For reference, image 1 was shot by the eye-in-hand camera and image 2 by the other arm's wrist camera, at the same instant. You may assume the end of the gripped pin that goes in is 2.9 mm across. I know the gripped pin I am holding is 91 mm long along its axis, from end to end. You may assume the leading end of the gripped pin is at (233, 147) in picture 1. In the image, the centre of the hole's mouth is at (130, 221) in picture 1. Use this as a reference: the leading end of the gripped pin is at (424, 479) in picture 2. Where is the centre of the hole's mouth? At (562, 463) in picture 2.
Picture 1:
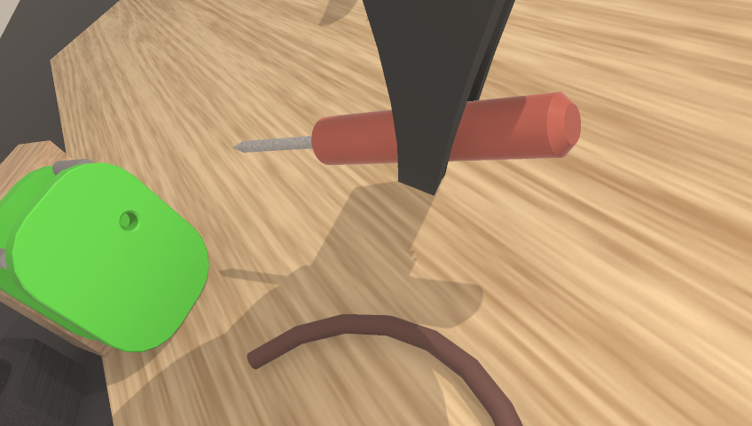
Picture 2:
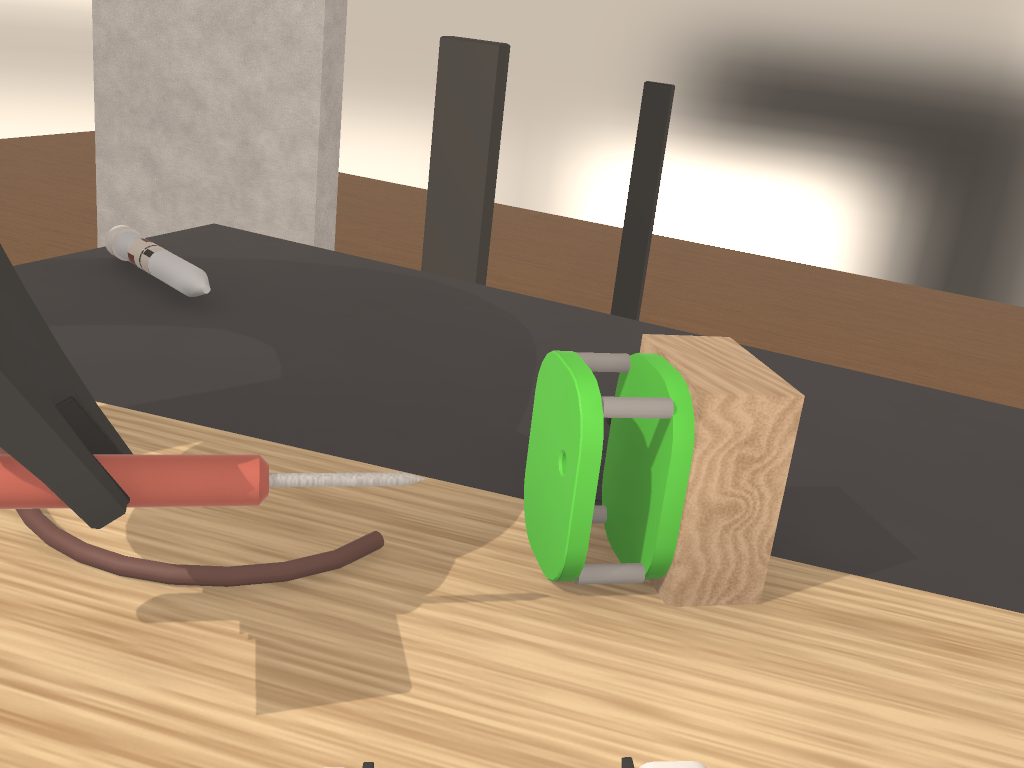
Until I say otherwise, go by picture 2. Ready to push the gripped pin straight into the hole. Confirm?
No. Shift the gripped pin 4 mm toward the top of the picture and 22 mm to the far side. Then slide it straight in.
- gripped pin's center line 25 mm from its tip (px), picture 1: (298, 143)
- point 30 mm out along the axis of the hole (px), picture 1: (187, 225)
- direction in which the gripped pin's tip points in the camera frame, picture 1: [-0.76, -0.03, 0.65]
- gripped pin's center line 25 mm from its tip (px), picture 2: (306, 479)
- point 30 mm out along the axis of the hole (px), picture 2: (442, 462)
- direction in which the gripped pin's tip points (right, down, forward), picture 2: [0.97, 0.02, 0.25]
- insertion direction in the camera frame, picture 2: [0.97, 0.02, 0.25]
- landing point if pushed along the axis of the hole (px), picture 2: (590, 478)
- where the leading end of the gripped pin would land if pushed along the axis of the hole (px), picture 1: (157, 153)
